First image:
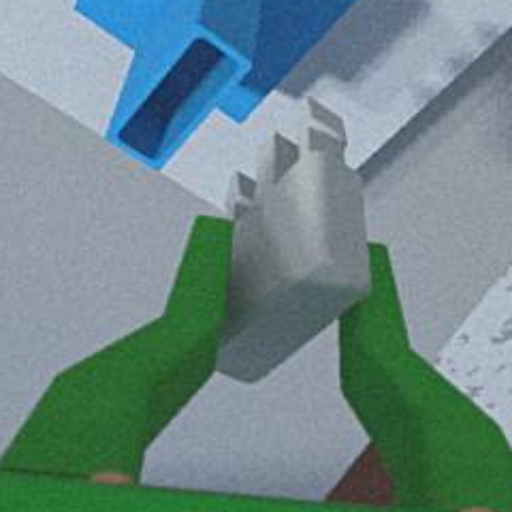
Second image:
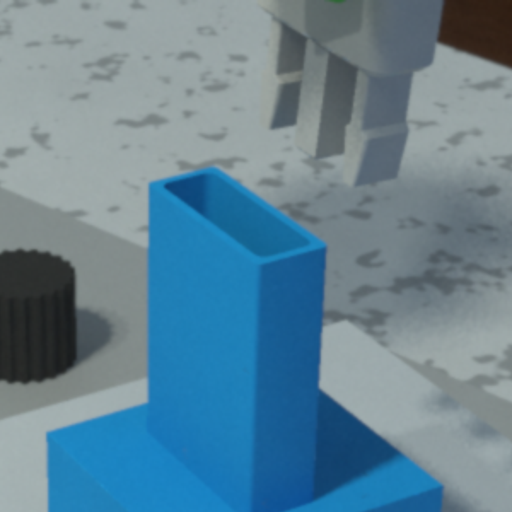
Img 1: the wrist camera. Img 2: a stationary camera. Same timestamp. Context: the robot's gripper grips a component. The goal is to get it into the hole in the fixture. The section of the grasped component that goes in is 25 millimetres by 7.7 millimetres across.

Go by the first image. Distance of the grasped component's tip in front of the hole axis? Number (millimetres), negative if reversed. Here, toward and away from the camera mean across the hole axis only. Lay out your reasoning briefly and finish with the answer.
The first image: tip at (284, 149), hole at (176, 102)
The second image: tip at (327, 150), hole at (235, 213)
Let g be the gap along the axis, d the offset away from the first image's camera, and s the offset to the right in the first image
s ≈ 19.0 mm
In the first image it looks 2.3 mm out along the axis: 0.55 g + 0.83 d - 0.1 s = 2.3
In the second image it looks 8.8 mm out along the axis: 0.9 g - 0.21 d + 0.38 s = 8.8
Solving: g = 2.5 mm, d = 3.4 mm
Final answer: -3.4
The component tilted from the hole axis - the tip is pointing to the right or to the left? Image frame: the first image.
left
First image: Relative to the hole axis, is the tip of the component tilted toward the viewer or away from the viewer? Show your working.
Tip at (284, 149)
30 mm back along its center line: (282, 278)
If it were straight, that would be at (275, 268)
The difference has a component of 8.9 px away from the viewer
At about 5.01 px/mm, that's 8.9 / 5.01 = 1.8 mm
Its back end leans asin(1.8 / 30) = 3° that way, so its tip points toward the viewer
Final answer: toward
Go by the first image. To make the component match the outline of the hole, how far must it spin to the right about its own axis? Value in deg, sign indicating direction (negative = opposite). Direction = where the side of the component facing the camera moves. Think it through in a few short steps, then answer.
Across its tip, its midline runs from (266, 138) to (302, 160)
Matched to the hole, that would run from (266, 138) to (301, 161)
So it's rolled about 1° to the left
Final answer: 1
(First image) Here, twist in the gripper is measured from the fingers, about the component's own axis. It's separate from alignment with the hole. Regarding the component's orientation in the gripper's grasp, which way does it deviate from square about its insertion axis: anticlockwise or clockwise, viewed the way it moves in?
Clockwise
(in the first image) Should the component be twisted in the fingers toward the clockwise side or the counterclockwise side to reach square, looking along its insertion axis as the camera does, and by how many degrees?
the counterclockwise side, 27 degrees
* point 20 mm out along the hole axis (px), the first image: (157, 174)
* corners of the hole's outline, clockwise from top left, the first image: (199, 33), (242, 65), (155, 163), (114, 137)
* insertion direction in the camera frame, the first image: [-0.03, -0.69, 0.72]
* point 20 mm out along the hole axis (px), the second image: (239, 71)
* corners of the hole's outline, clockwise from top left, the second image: (159, 184), (211, 171), (314, 244), (260, 258)
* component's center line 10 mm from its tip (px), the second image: (336, 81)
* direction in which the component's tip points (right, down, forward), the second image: [-0.05, 0.83, 0.55]
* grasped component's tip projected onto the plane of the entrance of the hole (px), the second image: (326, 167)
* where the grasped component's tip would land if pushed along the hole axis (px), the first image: (285, 141)
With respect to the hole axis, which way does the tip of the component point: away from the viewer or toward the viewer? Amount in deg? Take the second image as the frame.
1 degree toward
